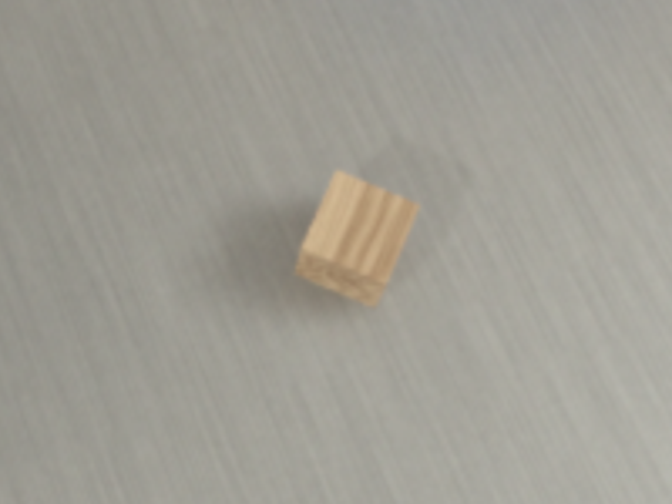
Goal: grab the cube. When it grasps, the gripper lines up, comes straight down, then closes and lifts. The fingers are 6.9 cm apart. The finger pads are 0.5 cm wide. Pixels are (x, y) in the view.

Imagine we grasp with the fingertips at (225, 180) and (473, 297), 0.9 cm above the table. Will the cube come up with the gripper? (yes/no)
yes
